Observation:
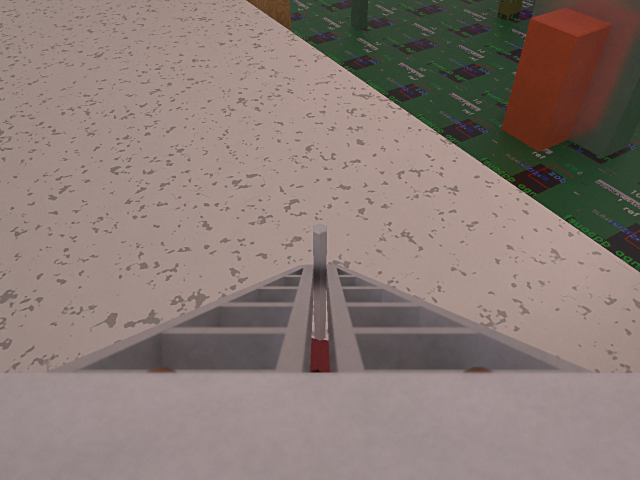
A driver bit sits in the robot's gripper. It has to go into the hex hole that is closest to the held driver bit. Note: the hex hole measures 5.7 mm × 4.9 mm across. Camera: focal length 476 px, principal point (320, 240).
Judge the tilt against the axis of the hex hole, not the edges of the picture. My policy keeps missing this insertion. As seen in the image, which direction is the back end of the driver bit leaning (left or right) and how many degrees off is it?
Right, 2 degrees
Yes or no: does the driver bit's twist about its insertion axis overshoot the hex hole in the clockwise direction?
No
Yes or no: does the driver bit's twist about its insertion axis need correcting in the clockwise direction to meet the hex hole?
Yes
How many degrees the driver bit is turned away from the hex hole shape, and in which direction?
13° counterclockwise
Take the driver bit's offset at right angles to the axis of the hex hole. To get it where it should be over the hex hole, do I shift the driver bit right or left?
left
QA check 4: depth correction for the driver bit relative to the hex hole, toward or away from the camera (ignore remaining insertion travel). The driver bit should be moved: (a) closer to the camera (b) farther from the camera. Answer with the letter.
a
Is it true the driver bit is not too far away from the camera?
No
